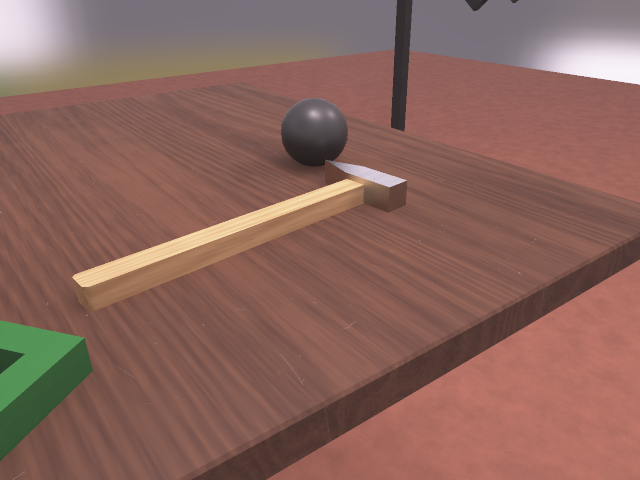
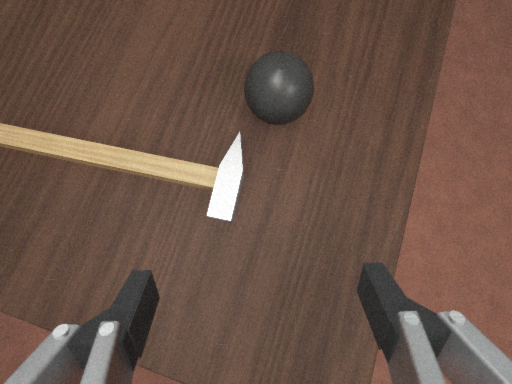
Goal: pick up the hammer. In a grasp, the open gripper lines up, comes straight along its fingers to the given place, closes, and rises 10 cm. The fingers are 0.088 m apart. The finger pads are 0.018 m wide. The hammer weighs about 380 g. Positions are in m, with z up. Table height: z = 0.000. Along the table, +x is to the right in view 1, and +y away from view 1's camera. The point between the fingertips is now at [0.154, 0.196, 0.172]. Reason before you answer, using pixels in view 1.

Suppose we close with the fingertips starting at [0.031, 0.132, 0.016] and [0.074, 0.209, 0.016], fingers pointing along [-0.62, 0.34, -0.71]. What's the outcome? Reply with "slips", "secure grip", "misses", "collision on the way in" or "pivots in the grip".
Open fingertips: [328, 222] and [374, 185]
Their height above the table: 0.016 m
Way in: a finger hits the hammer at [398, 178].
Answer: collision on the way in
